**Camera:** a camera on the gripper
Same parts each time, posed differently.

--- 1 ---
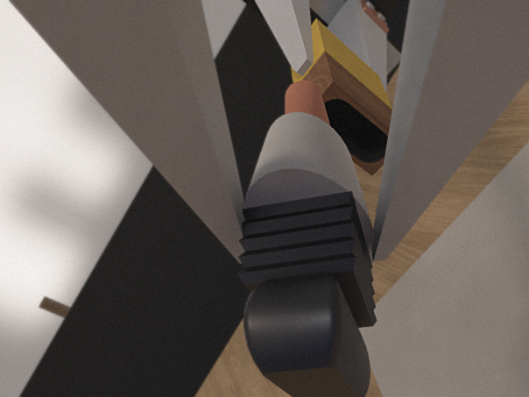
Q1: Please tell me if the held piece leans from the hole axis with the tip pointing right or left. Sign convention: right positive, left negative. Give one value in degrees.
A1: 8

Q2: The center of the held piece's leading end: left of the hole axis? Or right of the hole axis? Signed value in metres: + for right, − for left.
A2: -0.0118

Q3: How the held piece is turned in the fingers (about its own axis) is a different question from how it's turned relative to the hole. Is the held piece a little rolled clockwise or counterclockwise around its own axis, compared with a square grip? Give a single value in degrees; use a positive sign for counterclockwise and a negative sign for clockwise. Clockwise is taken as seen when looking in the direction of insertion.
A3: 13

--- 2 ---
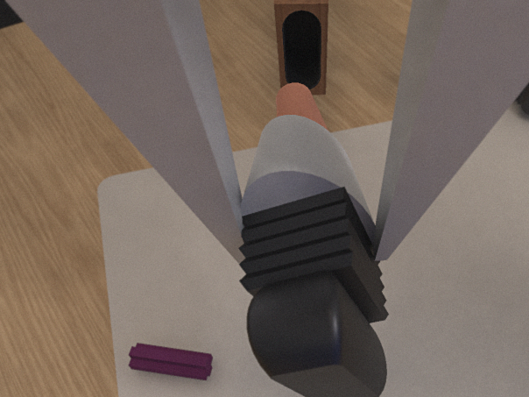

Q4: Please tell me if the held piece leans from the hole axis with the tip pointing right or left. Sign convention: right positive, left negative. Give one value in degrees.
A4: -3

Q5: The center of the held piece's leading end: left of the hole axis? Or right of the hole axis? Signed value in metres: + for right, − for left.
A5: -0.0001

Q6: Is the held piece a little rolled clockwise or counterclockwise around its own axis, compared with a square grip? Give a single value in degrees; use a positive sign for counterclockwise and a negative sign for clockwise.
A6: 19

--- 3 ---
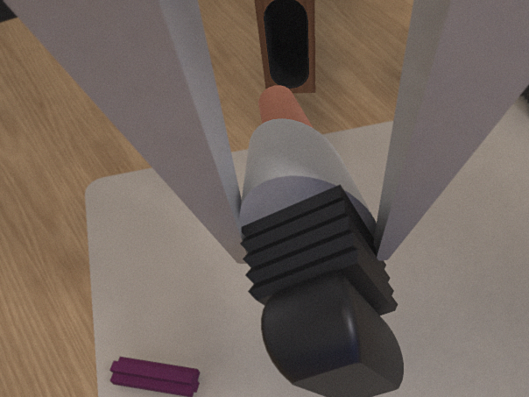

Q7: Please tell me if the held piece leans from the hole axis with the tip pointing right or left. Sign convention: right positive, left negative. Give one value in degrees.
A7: -10

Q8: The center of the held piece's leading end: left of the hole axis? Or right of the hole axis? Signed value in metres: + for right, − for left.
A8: 0.0002

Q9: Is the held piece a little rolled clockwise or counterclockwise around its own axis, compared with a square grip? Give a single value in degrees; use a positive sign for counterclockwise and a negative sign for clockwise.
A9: 22

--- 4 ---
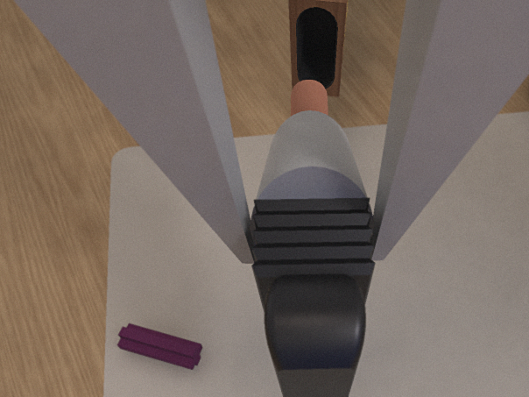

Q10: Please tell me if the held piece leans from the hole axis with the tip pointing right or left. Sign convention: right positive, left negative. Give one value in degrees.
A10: -6

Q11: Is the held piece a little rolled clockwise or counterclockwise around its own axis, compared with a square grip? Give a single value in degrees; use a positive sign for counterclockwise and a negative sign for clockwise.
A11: 0

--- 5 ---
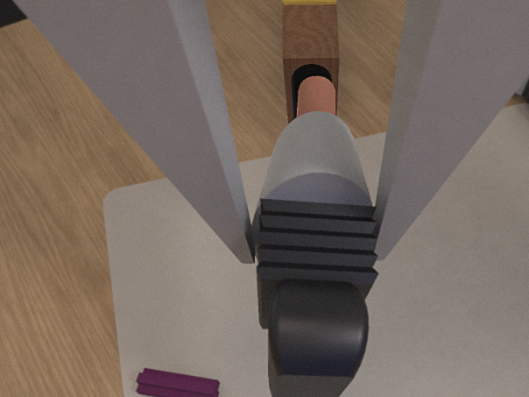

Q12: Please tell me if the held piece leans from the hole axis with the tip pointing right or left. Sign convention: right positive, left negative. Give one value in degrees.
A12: 2

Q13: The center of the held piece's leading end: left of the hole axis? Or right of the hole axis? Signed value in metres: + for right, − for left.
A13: 0.0006

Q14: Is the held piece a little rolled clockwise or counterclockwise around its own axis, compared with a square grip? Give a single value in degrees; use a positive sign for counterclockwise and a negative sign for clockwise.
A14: -6

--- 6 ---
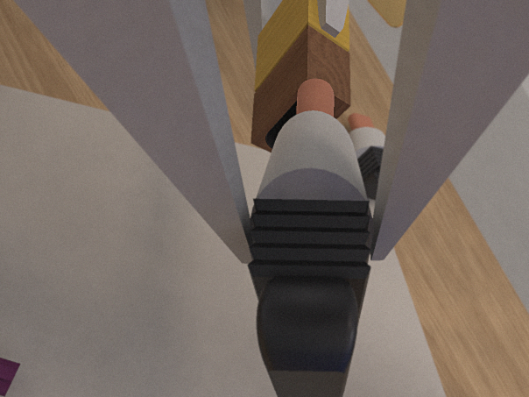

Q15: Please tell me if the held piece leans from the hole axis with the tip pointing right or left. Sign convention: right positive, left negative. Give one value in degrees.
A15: 1

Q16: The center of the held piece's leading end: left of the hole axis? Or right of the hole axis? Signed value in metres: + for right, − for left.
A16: 0.0053

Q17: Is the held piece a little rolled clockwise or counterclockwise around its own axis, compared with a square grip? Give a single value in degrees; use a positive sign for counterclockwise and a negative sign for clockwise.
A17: 0

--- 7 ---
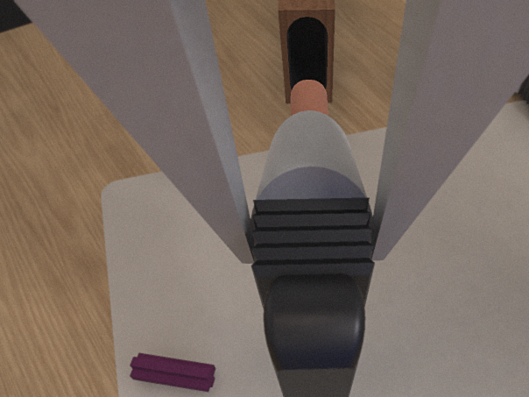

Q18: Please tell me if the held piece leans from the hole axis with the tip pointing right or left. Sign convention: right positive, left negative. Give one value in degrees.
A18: 0

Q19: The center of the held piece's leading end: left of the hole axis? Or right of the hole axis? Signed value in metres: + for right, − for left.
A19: 0.0000

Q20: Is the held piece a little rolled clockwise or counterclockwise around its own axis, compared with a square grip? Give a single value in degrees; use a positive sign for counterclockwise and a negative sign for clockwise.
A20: 0

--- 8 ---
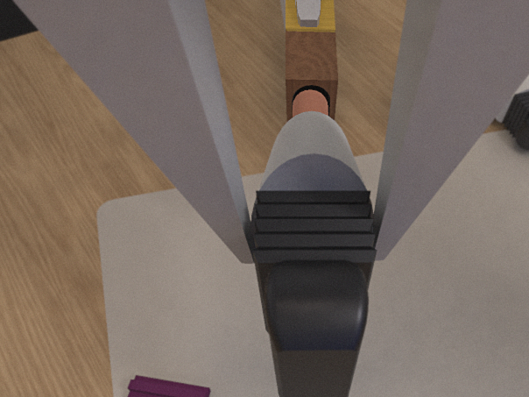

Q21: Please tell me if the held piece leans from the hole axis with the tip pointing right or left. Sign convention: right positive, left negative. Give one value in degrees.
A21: 0

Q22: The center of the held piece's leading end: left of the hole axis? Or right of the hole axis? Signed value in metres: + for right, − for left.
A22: -0.0003

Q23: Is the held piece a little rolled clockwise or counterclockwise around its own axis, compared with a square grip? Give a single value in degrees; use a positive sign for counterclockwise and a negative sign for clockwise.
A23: -2
